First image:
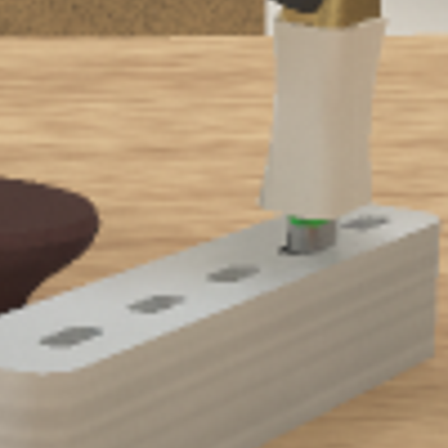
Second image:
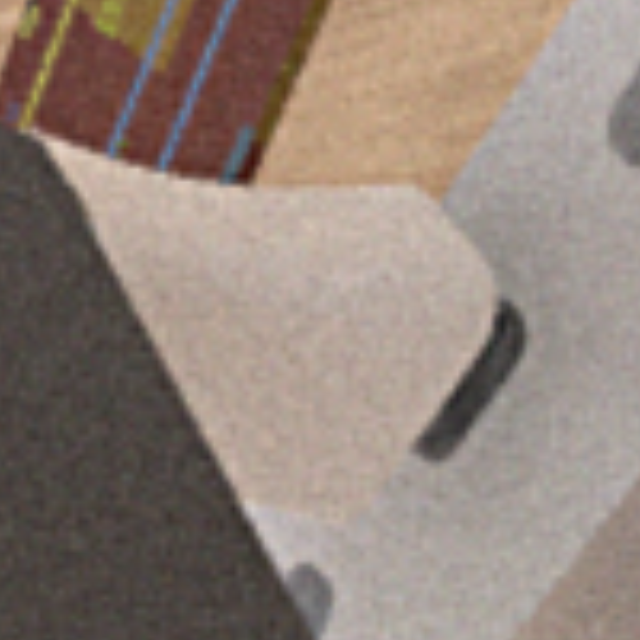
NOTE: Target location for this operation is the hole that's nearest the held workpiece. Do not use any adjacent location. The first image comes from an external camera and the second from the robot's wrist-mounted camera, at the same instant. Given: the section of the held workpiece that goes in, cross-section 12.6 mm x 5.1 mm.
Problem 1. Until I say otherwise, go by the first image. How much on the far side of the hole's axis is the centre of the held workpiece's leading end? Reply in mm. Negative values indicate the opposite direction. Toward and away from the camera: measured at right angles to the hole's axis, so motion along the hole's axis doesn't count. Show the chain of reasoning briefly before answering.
The first image: tip at (311, 246), hole at (303, 247)
The second image: tip at (446, 362), hole at (463, 380)
Let g be the gap along the axis, d the offset away from the first image's camera, and s the offset to the right in the first image
s ≈ 1.4 mm
In the first image it looks 0.2 mm out along the axis: 0.98 g + 0.21 d = 0.2
In the second image it looks -1.1 mm across the axis (down is positive): 0.95 d - 0.3 s = -1.1
Solving: g = 0.4 mm, d = -0.7 mm
Final answer: -0.7

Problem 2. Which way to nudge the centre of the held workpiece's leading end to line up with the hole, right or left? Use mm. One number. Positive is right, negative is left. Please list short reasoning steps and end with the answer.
Tip at (311, 246), hole at (303, 247)
Gap along the axis ≈ 0.4 mm
Pushed straight in, it lands at (311, 248)
Its miss has a component of 8.4 px right
Scale that way ≈ 6.21 px/mm
Offset = 8.4 / 6.21 = 1.4 mm
Final answer: -1.4

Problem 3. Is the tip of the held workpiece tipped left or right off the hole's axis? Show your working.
Tip at (311, 246)
30 mm back along its center line: (326, 64)
If it were straight, that would be at (320, 62)
The difference has a component of 6.7 px right
At about 6.26 px/mm, that's 6.7 / 6.26 = 1.1 mm
Its rear end leans asin(1.1 / 30) = 2° that way, so its tip points left
Final answer: Left

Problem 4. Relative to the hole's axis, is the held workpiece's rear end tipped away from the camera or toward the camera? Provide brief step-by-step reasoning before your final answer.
If it were straight, the held workpiece would be seen about 78° from end-on
It's seen about 75° from end-on
Its rear end leans 78 - 75 = 3° toward the camera, so its tip points away from the camera
Final answer: Toward
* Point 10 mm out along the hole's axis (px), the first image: (306, 186)
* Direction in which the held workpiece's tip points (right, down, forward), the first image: [-0.07, 0.99, 0.13]
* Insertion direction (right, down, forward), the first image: [-0.04, 1.00, 0.07]
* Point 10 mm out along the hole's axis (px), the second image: (354, 379)
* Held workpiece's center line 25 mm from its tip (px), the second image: (153, 336)
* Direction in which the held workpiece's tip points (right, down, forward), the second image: [0.83, 0.08, 0.56]
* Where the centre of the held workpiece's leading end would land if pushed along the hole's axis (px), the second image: (450, 362)
